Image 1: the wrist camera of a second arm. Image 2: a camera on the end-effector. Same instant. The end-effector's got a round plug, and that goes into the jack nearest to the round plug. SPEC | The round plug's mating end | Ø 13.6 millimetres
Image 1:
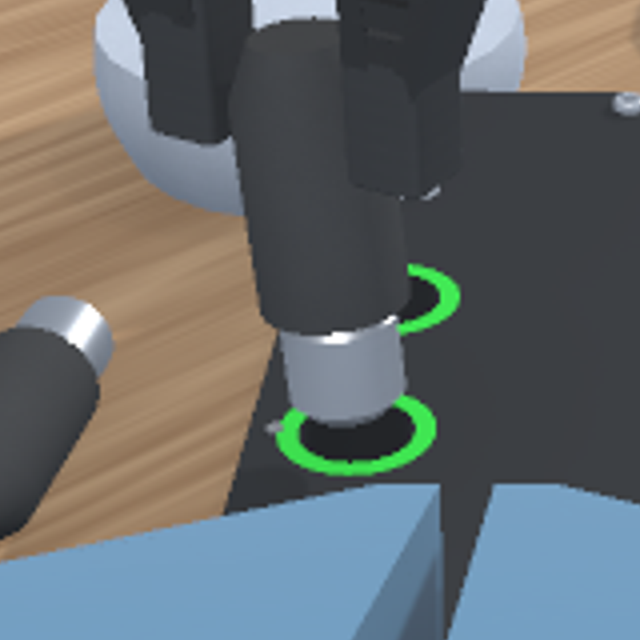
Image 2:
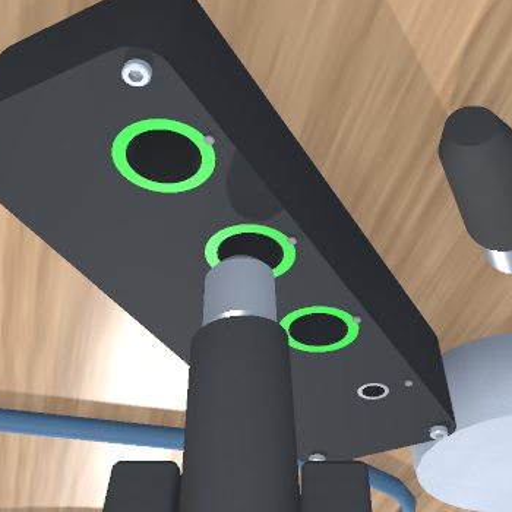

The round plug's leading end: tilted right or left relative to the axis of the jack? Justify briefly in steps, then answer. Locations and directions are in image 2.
Leading end at (239, 269)
30 mm back along its center line: (240, 451)
If it were straight, that would be at (224, 452)
The difference has a component of 16.1 px right
At about 6.51 px/mm, that's 16.1 / 6.51 = 2.5 mm
Its tail end leans asin(2.5 / 30) = 5° that way, so its leading end points left
Answer: left
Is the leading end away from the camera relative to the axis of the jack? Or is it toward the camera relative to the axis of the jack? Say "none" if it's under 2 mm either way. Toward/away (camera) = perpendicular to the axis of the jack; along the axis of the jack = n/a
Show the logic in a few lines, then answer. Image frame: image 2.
Image 2: leading end at (239, 269), jack at (250, 253)
Image 1: leading end at (350, 406), jack at (356, 430)
Let g be the gap along the axis, d the offset away from image 2's camera, and s the offset to the right in image 2
s ≈ -1.9 mm
In image 2 it looks 3.0 mm out along the axis: 0.82 g + 0.57 d = 3.0
In image 1 it looks -0.6 mm across the axis (right is positive): 0.67 d - 0.74 s = -0.6
Solving: g = 5.7 mm, d = -3.0 mm
Answer: toward
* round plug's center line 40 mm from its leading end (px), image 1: (305, 89)
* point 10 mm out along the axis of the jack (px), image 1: (352, 359)
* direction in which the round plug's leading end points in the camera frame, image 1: [0.08, 0.89, 0.46]
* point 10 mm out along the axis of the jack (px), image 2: (247, 300)
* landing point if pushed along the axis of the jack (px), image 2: (242, 244)
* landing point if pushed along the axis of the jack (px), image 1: (353, 446)
